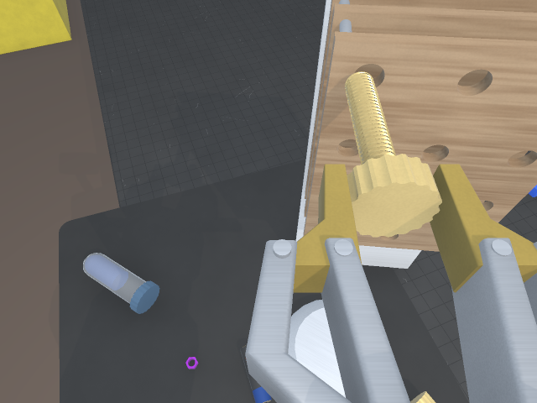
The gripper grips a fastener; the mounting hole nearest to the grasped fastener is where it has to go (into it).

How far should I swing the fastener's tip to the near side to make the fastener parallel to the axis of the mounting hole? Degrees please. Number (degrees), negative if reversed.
1

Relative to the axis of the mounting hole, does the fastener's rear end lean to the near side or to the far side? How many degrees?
Near side, 1°
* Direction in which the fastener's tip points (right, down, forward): [0.00, -0.79, 0.61]
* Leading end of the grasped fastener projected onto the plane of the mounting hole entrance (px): [358, 79]
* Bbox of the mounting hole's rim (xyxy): [352, 63, 384, 90]
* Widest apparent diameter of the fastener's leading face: 29 px
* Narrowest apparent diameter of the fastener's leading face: 22 px
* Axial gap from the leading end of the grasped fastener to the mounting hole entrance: 3 mm
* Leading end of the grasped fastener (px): [358, 83]
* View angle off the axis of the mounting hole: 37°
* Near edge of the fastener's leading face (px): [357, 71]
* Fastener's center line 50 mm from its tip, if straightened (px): [366, 177]
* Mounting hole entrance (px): [368, 77]

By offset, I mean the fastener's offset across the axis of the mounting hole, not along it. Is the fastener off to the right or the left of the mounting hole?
It's off to the left.
